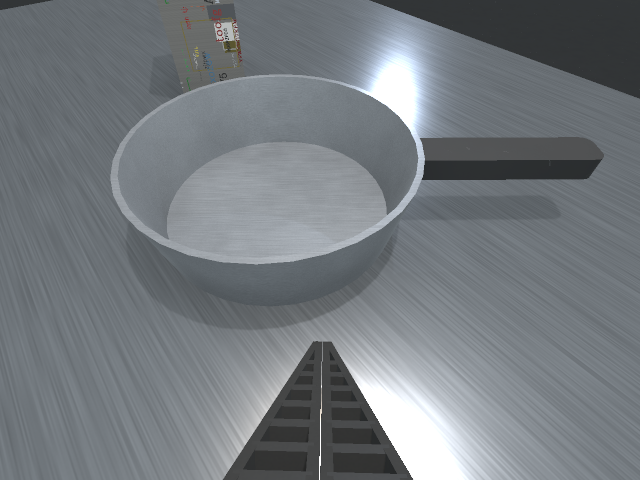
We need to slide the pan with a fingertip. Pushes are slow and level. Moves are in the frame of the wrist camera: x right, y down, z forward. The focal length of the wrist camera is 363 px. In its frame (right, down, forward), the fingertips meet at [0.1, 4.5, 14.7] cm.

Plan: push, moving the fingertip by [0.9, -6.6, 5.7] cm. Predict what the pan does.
It slides, and turns counterclockwise by about 15° (seen from above).

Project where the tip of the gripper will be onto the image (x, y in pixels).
[337, 202]

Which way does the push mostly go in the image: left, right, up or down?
up

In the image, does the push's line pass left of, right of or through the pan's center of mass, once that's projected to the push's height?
Right of it

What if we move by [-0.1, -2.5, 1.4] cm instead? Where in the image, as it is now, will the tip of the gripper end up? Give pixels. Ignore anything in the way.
[319, 284]

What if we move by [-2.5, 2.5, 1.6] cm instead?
[266, 394]

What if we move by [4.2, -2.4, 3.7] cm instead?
[405, 281]
